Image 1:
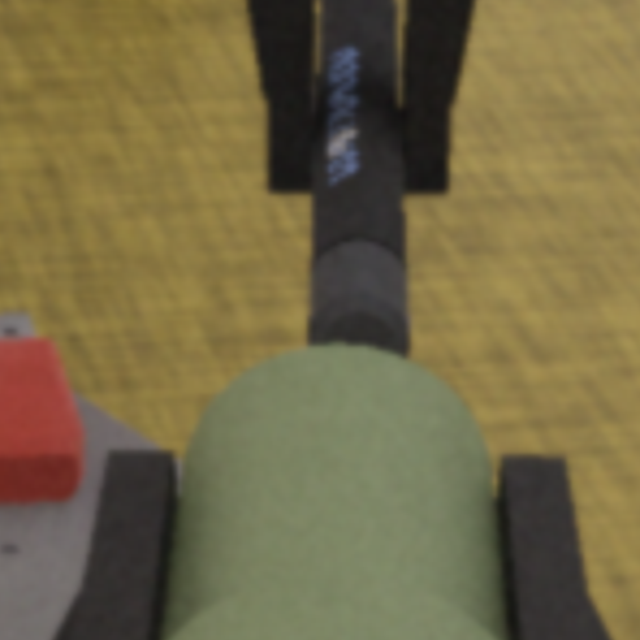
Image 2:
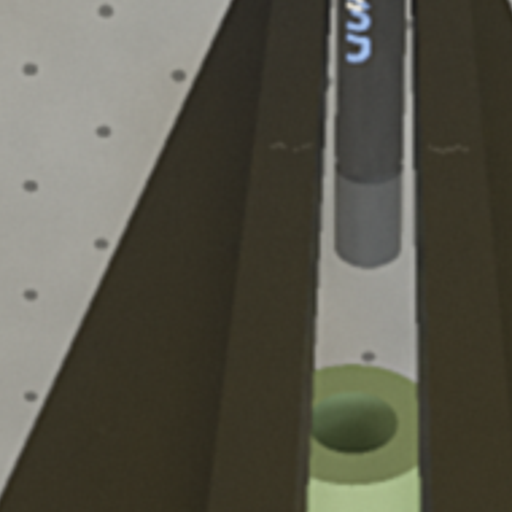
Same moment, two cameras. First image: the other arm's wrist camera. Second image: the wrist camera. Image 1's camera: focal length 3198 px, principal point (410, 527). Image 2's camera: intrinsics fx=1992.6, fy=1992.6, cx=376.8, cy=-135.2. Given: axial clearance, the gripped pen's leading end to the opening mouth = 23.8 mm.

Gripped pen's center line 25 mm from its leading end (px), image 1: (358, 225)
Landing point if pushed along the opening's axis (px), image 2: (365, 422)
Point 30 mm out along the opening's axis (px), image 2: (355, 207)
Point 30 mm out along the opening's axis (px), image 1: (339, 313)
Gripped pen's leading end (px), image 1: (359, 347)
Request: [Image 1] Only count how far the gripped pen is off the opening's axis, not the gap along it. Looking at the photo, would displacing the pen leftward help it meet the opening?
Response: Yes
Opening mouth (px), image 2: (353, 422)
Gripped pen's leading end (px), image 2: (367, 254)
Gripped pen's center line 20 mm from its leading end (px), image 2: (370, 99)
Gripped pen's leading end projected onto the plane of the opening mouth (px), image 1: (359, 490)
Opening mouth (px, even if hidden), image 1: (337, 489)
